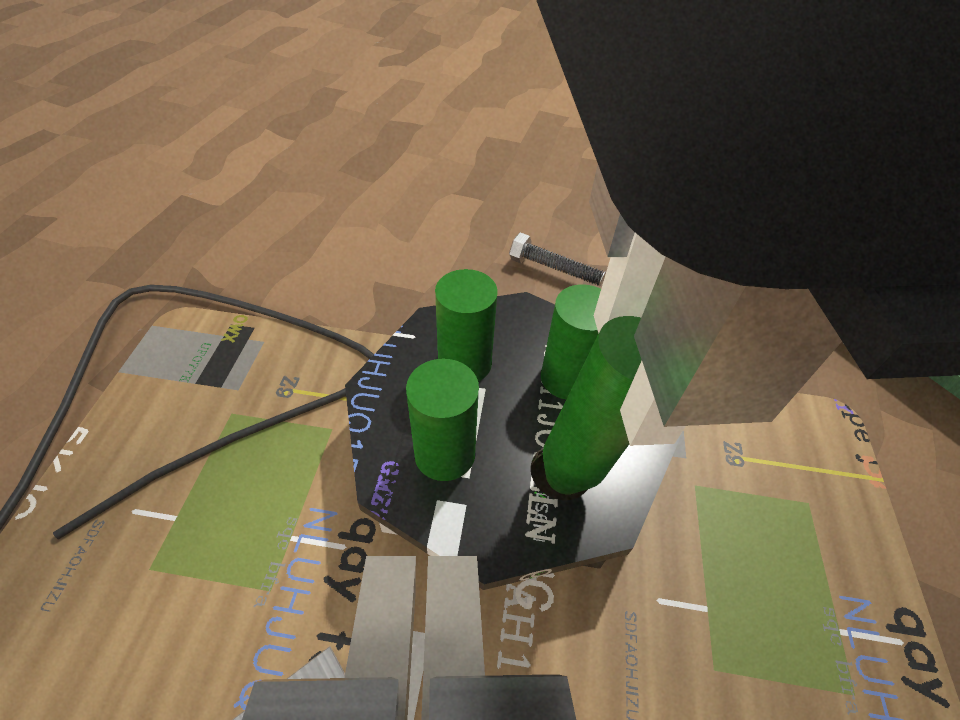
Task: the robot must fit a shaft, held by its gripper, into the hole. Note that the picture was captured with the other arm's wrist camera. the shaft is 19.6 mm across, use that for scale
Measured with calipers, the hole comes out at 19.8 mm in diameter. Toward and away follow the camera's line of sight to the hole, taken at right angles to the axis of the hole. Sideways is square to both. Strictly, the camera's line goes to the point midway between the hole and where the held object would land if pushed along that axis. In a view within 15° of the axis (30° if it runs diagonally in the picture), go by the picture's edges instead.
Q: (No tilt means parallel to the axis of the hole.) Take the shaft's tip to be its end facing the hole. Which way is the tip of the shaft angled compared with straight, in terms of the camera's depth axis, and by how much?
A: Toward the camera, 3°
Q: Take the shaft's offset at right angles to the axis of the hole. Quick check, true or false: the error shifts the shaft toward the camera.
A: True
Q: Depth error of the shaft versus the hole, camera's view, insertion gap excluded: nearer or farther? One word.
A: nearer
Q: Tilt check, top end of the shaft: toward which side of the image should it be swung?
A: Left
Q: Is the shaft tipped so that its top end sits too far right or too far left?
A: right
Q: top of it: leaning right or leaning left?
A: right
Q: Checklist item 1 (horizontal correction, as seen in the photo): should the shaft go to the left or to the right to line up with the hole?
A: Left
